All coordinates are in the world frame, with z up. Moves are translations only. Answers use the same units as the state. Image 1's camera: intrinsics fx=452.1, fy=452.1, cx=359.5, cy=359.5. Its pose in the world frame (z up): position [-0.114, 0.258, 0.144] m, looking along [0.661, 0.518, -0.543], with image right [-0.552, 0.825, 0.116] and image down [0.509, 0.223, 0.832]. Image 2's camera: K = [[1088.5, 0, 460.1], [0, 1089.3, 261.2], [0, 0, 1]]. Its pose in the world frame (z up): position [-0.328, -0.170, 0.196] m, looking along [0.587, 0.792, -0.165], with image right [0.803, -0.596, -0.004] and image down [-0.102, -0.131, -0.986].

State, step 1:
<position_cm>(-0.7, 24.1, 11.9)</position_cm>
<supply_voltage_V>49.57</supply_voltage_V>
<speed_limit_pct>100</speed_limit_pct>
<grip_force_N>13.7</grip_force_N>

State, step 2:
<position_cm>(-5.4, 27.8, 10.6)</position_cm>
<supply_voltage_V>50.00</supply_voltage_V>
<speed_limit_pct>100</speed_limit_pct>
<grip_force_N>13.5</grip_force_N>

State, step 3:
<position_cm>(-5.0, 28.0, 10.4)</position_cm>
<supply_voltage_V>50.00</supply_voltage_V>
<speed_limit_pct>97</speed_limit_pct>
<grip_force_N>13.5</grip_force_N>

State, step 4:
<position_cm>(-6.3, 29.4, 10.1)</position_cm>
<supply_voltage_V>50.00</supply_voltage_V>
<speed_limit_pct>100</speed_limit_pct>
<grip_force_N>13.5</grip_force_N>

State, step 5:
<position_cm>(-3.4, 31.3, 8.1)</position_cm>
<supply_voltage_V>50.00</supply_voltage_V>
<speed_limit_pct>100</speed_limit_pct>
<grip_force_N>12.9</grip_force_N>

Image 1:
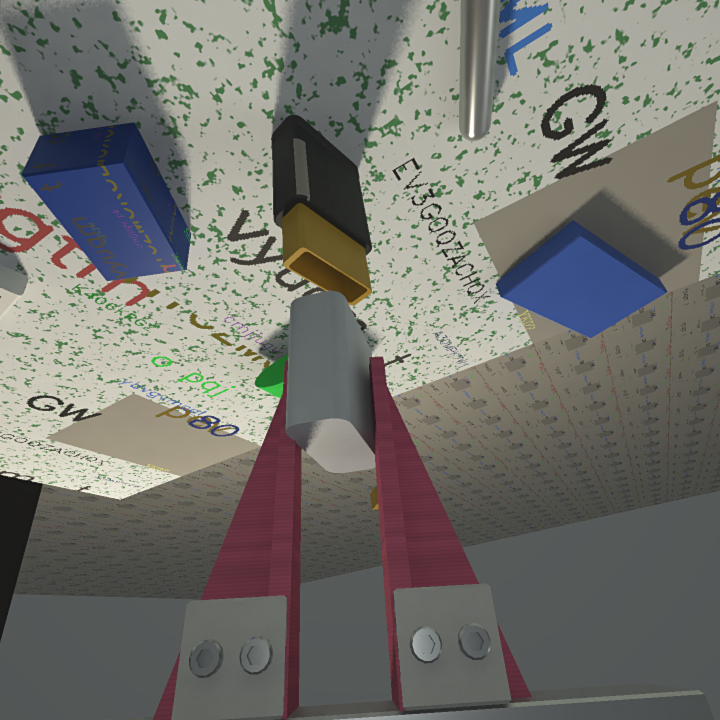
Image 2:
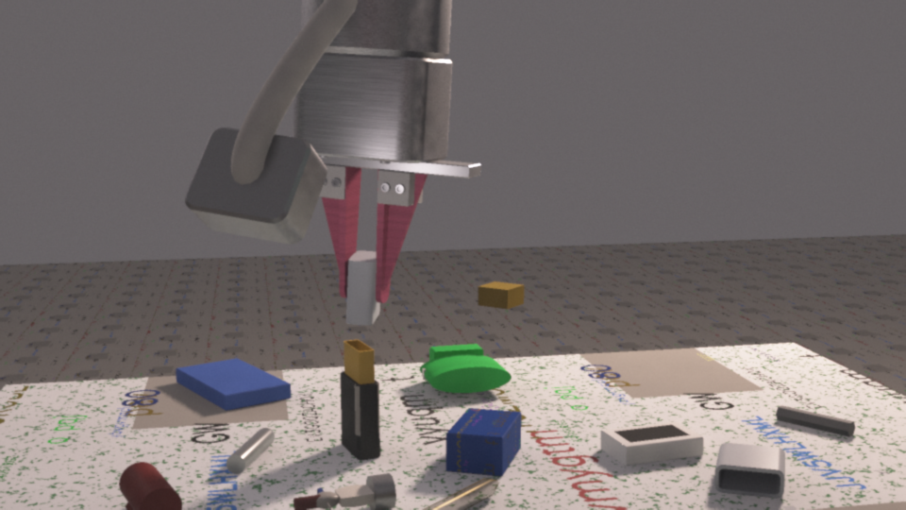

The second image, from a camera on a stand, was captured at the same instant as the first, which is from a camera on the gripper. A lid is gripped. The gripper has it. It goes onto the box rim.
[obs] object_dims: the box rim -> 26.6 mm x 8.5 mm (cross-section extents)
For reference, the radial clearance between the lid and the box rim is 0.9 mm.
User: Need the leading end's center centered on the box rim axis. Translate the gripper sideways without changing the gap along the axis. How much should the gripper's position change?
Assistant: (-0.5, -0.3, 0.0)

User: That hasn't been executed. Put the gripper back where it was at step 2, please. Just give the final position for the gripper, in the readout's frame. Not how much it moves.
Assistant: (-5.4, 27.8, 10.6)
